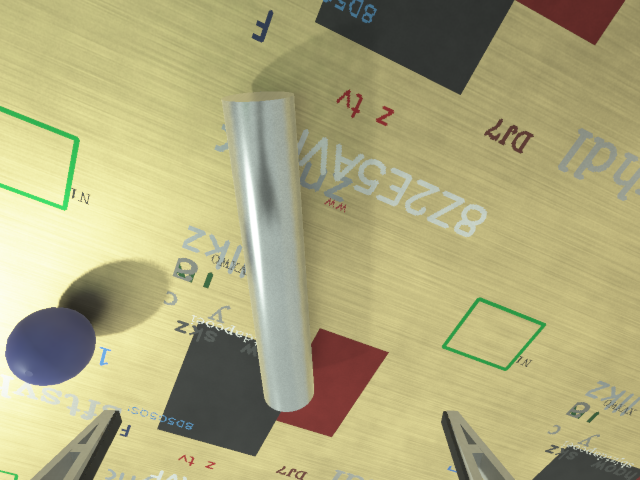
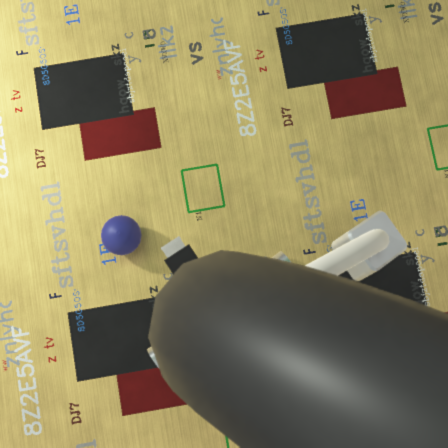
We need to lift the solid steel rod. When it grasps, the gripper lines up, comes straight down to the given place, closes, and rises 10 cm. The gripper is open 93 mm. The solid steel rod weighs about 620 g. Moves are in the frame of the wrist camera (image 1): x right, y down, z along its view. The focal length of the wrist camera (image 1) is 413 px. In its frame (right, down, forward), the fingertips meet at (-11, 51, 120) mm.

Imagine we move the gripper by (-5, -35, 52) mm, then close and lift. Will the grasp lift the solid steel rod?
No.

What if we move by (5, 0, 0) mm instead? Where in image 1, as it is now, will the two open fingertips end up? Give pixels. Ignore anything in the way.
(136, 415) and (457, 416)

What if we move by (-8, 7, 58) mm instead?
(168, 373) and (384, 374)

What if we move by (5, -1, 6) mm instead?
(145, 405) and (451, 405)

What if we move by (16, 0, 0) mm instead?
(176, 415) and (497, 416)

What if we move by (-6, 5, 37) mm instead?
(151, 387) and (396, 387)

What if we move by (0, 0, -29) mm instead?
(57, 472) and (480, 472)
